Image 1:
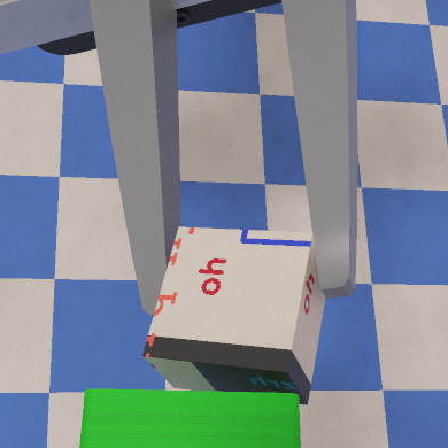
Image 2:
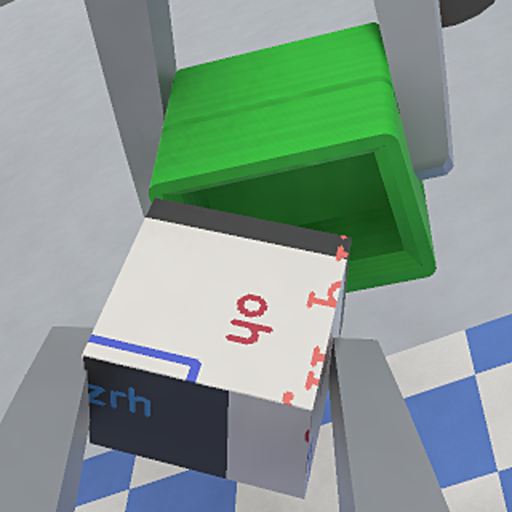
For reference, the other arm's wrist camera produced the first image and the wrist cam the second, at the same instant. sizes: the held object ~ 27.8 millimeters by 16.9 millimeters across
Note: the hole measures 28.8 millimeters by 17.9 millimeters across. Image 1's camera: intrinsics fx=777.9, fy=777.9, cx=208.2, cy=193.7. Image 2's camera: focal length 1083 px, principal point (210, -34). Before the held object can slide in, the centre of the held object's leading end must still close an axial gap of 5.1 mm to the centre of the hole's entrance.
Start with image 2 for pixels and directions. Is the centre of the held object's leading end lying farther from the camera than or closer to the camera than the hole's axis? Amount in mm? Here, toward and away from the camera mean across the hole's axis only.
1.6 mm farther
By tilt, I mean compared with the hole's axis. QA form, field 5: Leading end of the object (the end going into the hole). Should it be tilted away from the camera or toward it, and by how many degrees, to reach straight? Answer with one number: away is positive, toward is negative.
6°
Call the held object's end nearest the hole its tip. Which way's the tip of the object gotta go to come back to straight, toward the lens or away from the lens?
Away
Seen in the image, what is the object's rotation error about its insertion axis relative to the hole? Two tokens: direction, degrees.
clockwise 20
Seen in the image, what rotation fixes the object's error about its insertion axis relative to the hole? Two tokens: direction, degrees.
anticlockwise 20
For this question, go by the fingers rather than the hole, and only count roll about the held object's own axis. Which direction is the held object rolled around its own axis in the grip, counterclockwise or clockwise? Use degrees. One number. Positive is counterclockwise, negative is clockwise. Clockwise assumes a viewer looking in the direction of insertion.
1
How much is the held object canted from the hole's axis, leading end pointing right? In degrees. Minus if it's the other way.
11
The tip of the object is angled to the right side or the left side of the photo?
It is angled to the right side.
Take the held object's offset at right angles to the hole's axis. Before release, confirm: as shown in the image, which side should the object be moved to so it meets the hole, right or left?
Right
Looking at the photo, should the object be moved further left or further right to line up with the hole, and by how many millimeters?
Further right, 6.0 mm
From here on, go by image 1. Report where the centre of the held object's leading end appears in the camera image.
(225, 381)
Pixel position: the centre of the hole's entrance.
(191, 408)
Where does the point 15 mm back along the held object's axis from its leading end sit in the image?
(242, 307)
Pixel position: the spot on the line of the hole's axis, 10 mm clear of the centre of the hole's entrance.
(193, 355)
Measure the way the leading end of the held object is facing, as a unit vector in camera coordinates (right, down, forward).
[-0.22, 0.84, -0.50]
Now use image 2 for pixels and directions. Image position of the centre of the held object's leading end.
(249, 260)
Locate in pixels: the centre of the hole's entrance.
(292, 231)
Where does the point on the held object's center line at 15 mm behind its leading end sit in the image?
(222, 344)
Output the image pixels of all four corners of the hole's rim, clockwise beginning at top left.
(179, 202), (374, 160), (405, 259), (217, 296)
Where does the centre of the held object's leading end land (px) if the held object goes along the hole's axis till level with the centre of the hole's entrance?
(251, 237)
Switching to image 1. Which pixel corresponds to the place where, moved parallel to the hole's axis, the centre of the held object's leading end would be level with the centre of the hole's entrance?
(225, 408)
